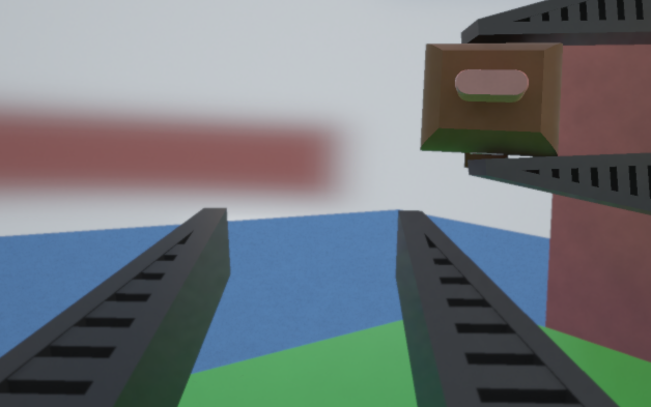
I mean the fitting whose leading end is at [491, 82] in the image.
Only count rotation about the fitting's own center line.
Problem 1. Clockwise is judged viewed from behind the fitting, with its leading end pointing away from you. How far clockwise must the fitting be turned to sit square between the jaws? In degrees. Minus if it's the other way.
6

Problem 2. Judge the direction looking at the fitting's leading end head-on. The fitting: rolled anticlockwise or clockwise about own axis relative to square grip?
Clockwise

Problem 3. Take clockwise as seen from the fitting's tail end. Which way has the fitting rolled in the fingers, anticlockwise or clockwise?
Anticlockwise

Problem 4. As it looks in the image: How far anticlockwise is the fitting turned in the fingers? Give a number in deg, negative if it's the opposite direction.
-6
